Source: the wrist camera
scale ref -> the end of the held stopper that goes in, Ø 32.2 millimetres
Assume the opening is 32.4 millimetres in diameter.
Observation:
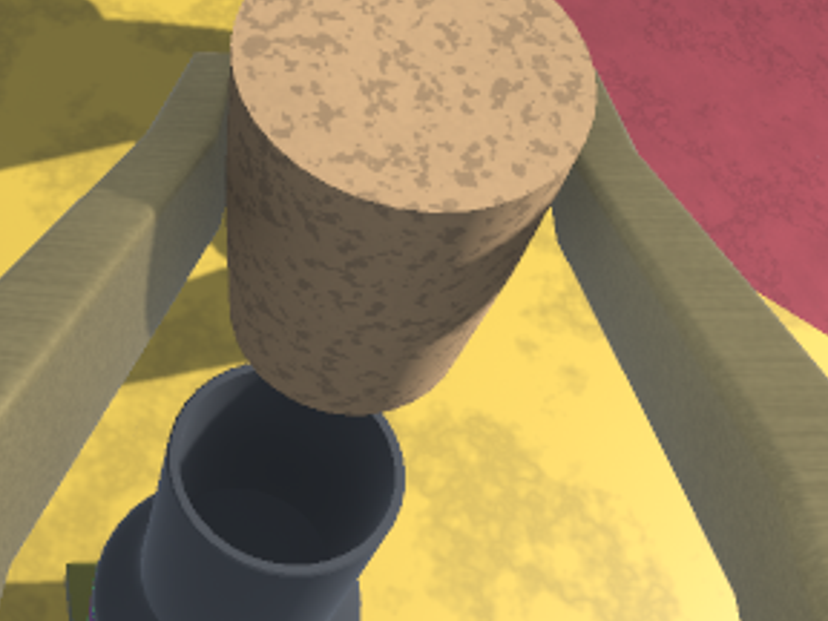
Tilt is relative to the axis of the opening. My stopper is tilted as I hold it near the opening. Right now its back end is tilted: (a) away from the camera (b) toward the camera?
b

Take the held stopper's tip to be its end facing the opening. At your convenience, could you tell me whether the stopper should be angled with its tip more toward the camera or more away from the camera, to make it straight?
Toward

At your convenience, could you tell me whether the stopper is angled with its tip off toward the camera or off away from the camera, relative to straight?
Away

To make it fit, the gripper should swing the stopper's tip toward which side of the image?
Left

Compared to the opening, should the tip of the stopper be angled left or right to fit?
Left.

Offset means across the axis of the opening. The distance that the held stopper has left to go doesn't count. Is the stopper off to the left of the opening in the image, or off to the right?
It's off to the left.

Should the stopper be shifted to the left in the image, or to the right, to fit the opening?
It should be shifted to the right.
